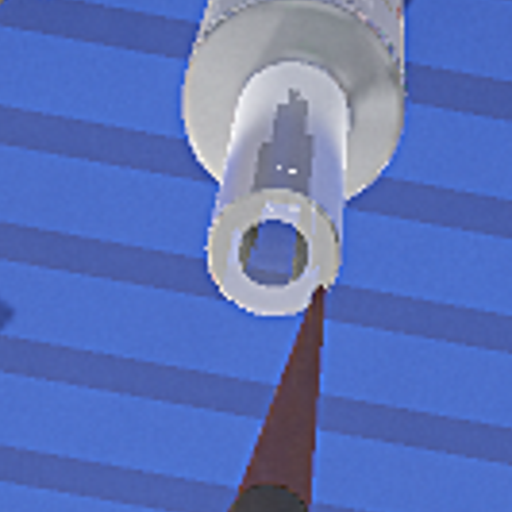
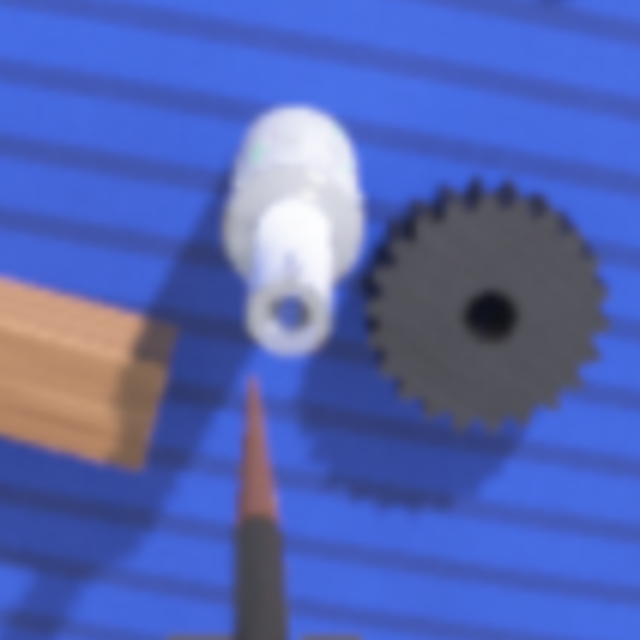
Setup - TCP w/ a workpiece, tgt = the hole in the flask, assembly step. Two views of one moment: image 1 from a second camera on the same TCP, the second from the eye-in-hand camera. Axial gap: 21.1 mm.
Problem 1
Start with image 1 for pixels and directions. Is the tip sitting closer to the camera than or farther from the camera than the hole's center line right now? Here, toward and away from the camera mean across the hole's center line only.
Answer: closer

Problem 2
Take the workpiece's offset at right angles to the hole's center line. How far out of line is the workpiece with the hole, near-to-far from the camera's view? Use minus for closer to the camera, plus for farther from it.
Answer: -3.8 mm

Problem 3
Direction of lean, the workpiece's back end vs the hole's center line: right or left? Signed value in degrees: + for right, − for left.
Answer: -3

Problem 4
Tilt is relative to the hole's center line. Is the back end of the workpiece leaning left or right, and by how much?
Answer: Left, 3°

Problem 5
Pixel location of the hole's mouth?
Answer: (273, 253)

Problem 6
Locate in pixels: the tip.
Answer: (320, 290)

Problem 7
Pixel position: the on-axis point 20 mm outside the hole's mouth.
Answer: (264, 320)

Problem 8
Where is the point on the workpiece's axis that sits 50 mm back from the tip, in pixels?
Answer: (272, 504)

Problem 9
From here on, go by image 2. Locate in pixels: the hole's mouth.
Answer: (288, 316)

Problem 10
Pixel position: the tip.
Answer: (252, 379)

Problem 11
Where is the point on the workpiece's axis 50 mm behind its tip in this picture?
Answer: (257, 524)

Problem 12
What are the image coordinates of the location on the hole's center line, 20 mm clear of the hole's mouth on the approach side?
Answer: (287, 355)

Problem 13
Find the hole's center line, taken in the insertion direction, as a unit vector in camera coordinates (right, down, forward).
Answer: [-0.02, -0.28, 0.96]

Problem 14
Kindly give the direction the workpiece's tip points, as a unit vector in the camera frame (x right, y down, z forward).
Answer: [-0.06, -0.30, 0.95]

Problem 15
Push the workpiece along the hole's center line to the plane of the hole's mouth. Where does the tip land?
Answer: (257, 336)

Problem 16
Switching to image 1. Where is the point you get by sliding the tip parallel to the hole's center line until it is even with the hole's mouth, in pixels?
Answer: (325, 222)
